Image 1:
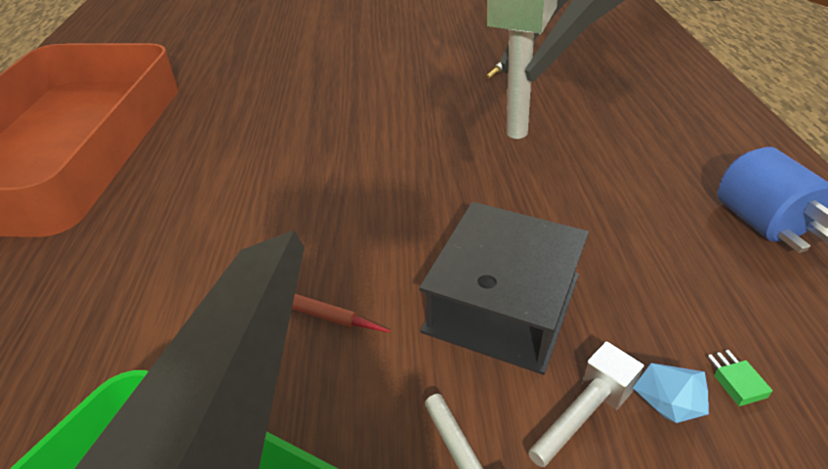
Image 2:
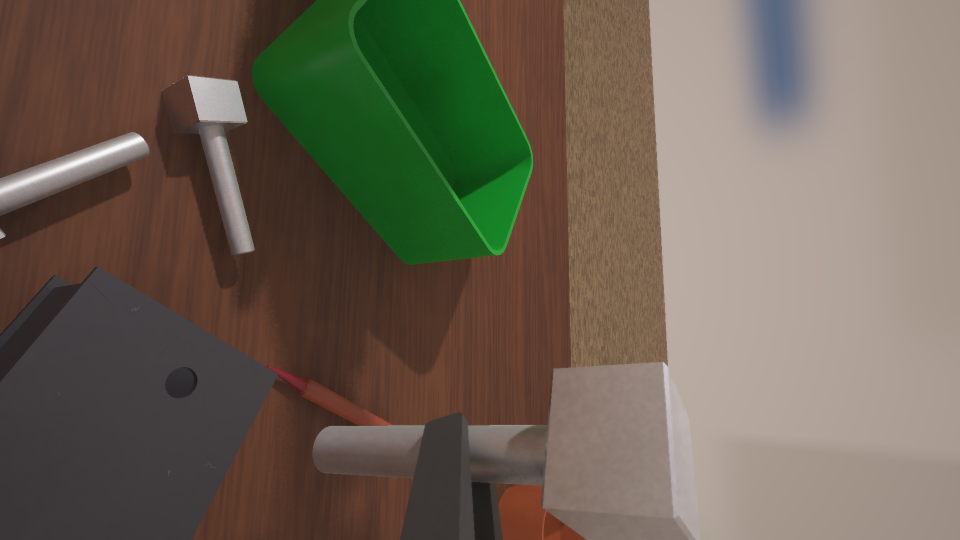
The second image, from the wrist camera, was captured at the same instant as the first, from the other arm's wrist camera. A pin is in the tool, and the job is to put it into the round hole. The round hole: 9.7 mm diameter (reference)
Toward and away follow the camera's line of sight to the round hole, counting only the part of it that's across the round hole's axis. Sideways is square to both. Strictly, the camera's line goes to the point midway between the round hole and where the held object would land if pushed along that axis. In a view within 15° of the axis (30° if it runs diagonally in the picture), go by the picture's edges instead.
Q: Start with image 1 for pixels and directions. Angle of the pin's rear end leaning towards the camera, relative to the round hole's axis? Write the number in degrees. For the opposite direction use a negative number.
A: +6
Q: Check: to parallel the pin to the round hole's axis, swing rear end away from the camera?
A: yes
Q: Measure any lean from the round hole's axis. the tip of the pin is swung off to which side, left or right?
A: right
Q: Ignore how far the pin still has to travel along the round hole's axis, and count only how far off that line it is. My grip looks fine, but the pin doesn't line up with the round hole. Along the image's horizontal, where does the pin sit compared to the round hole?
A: To the right of it.
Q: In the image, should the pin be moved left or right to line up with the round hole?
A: Left
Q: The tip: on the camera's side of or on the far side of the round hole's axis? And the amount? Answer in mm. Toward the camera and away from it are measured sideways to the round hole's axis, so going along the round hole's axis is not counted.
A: far side, 10.9 mm
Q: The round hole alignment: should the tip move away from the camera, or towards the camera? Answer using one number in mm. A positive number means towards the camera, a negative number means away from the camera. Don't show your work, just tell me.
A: +10.9
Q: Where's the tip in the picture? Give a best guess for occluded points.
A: [516, 133]
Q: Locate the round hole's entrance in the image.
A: [487, 281]
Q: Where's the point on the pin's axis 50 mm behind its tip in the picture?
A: [522, 20]
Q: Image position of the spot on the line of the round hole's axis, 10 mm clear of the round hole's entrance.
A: [488, 267]
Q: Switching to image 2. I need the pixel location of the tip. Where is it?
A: [327, 449]
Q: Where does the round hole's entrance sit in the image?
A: [181, 382]
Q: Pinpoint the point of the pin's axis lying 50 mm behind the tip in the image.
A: [561, 455]
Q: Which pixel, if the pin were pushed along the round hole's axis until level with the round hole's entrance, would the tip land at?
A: [145, 415]
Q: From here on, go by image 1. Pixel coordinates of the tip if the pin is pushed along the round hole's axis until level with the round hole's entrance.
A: [502, 268]
